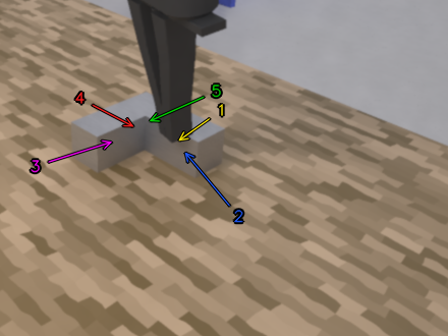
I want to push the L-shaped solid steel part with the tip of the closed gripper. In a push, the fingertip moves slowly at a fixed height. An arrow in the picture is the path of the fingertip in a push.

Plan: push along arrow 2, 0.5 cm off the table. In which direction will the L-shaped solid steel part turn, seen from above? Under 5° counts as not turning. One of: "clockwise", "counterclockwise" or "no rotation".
counterclockwise
